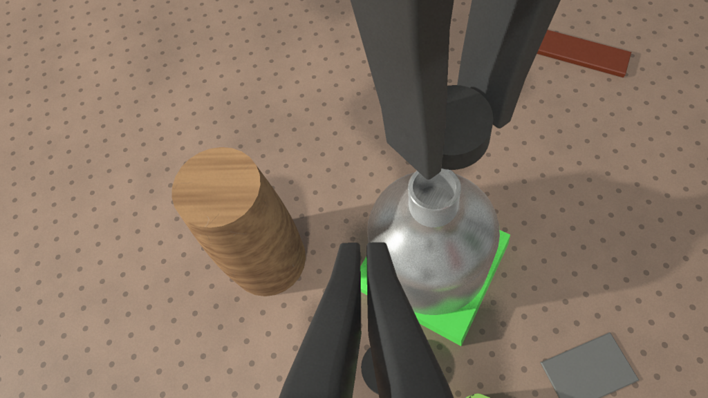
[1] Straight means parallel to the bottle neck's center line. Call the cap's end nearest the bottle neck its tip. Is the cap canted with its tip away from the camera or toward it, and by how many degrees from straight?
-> Tip away from the camera, 8°
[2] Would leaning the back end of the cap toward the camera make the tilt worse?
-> Yes
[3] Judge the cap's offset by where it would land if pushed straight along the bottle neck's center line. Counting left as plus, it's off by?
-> -5.4 mm
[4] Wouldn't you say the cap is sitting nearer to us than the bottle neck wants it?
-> No
